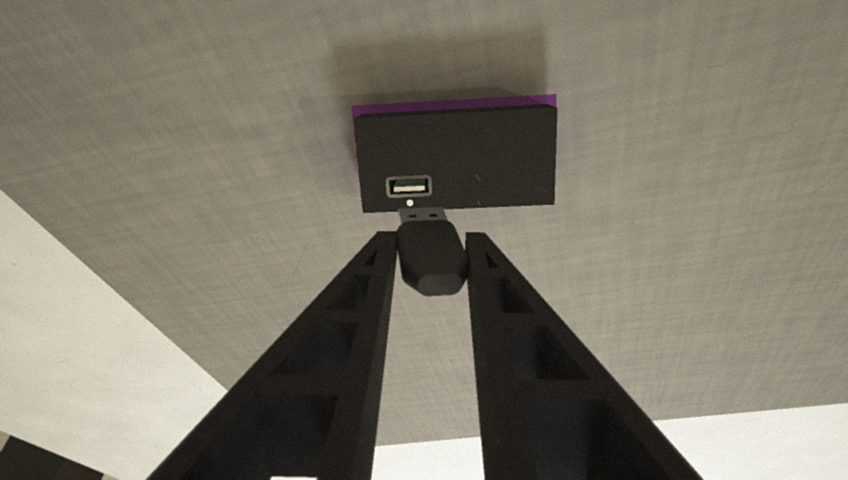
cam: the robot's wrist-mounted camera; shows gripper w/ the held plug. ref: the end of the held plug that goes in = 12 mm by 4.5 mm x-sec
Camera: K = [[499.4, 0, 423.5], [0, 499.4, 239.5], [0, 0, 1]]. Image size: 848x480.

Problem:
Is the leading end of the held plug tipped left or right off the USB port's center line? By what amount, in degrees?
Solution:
9° left

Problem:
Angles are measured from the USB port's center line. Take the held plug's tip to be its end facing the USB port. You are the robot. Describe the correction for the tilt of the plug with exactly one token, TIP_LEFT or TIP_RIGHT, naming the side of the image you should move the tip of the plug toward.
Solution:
TIP_RIGHT

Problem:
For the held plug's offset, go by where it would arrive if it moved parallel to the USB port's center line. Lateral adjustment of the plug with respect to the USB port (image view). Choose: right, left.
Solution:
Left

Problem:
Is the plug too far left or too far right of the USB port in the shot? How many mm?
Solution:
Right, 4.5 mm

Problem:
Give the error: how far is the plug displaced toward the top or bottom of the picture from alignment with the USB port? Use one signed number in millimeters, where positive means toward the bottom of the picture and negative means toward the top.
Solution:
+2.3 mm

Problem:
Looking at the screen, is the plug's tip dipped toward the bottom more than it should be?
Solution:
No

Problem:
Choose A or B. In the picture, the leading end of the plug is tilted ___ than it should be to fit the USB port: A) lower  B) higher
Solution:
B

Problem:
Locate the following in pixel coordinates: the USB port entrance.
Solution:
(408, 186)

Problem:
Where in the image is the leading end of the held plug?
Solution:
(420, 215)

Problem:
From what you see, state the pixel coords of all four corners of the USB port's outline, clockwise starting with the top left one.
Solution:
(388, 179), (428, 178), (428, 192), (389, 194)

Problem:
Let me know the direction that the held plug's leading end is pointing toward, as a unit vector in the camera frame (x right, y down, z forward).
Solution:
[-0.12, -0.44, 0.89]

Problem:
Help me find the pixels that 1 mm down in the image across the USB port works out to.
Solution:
3.2

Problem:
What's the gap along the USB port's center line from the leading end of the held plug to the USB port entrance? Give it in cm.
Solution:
Can't tell exactly from nearly end-on: probably 1.70 to 3.40 cm. A look from the side would help.

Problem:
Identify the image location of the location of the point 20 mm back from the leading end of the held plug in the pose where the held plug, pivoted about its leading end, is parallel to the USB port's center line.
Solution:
(417, 240)
